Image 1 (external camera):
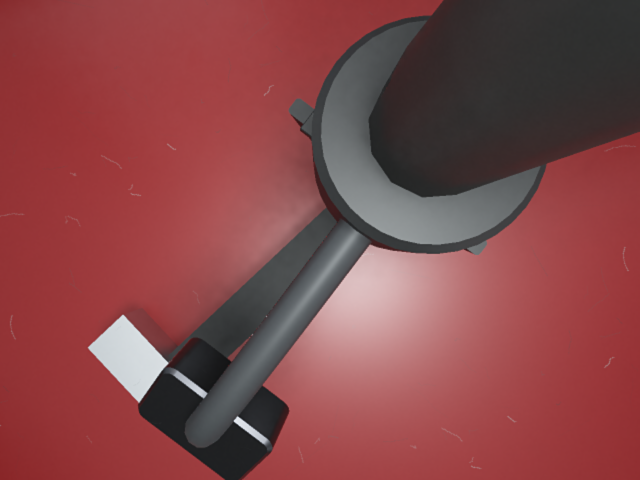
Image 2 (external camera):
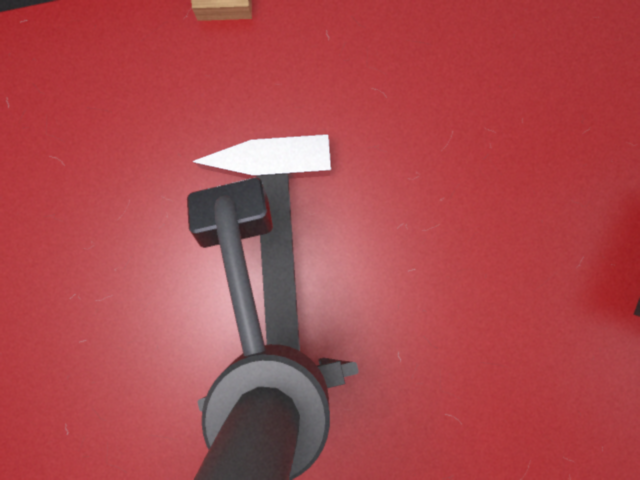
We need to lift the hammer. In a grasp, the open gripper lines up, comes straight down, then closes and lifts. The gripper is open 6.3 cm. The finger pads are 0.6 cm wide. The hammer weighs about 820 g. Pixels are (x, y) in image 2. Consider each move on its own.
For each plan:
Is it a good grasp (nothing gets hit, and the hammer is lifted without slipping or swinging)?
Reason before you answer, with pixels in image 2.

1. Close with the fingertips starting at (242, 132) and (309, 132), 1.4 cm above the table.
Way in: clear.
Between the pads: nothing. They close 0.6 cm to the side of it.
Answer: No.

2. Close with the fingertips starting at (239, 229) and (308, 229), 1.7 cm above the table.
Way in: clear.
The fingers overlap it by 0.7 cm from their tips.
Width at the pads: 2.8 cm
Once gripped, the pads press on it head-on.
Weight: about 820 g
Center of mass: (276, 176), 4.9 cm horizontally from the middle of where it's gripped
That's more twist than the pads can resist.
Answer: No.
